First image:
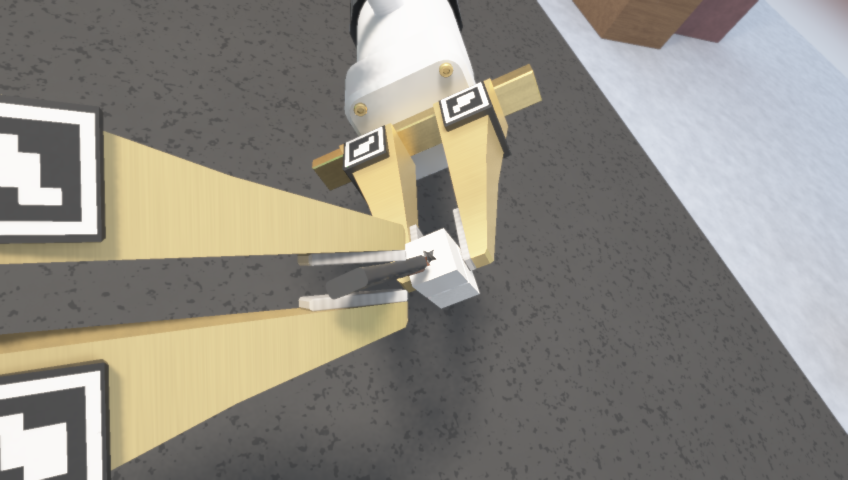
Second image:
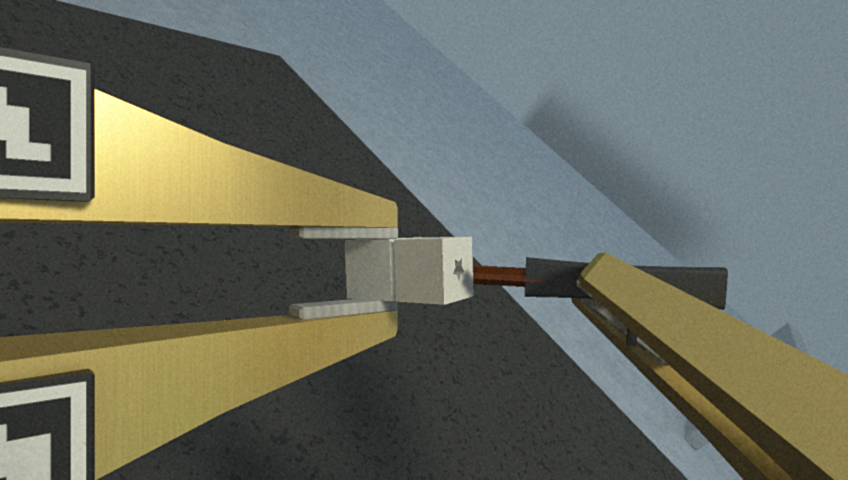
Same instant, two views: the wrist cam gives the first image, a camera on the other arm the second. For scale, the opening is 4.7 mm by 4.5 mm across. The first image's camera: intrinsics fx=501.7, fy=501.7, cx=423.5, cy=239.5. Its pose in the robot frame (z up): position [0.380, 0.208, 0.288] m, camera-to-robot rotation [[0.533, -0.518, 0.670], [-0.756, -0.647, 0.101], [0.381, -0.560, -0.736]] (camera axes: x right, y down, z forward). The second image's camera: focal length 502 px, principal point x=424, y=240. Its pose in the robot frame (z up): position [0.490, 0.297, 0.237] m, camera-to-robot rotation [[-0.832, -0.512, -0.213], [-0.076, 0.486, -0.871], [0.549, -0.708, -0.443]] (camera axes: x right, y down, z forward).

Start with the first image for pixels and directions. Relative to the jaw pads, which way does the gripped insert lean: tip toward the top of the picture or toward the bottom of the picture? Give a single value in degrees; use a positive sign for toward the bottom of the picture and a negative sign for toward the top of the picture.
-2

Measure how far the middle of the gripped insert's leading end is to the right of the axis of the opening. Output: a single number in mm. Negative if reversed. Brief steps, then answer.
Tip at x=423, y=263, opening at x=428, y=257
Gap along the axis ≈ 2.1 mm
Pushed straight in, it lands at x=426, y=266
Its miss has a component of 1.9 px to the left
Scale that way ≈ 3.83 px/mm
Offset = 1.9 / 3.83 = 0.5 mm
Answer: -0.5

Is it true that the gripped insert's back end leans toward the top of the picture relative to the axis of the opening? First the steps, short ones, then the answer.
Tip at x=423, y=263
30 mm back along its center line: x=378, y=275
If it were straight, that would be at x=370, y=214
The difference has a component of 57.2 px toward the bottom of the picture
At about 4.92 px/mm, that's 57.2 / 4.92 = 11.6 mm
Its back end leans asin(11.6 / 30) = 23° that way, so its tip points toward the top of the picture
Answer: No

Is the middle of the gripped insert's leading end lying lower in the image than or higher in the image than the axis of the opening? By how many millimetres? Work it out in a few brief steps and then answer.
Tip at x=423, y=263, opening at x=428, y=257
Gap along the axis ≈ 2.1 mm
Pushed straight in, it lands at x=426, y=266
Its miss has a component of 8.5 px toward the bottom of the picture
Scale that way ≈ 3.8 px/mm
Offset = 8.5 / 3.8 = 2.2 mm
Answer: 2.2 mm lower

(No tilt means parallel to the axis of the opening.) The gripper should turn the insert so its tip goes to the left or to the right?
So the tip goes to the right.

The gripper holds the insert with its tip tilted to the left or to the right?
The tip is tilted to the left.

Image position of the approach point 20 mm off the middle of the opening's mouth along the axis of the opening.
x=397, y=227

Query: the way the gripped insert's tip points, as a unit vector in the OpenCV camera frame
[0.28, -0.03, 0.96]

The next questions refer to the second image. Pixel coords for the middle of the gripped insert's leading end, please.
x=473, y=273

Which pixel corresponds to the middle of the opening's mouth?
x=458, y=268

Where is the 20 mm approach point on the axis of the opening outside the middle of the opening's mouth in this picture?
x=563, y=271

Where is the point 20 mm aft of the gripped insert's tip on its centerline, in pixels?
x=582, y=280

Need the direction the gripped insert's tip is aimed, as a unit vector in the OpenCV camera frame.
[-0.98, -0.05, 0.17]

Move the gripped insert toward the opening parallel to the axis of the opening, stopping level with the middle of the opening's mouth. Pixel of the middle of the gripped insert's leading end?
x=463, y=273
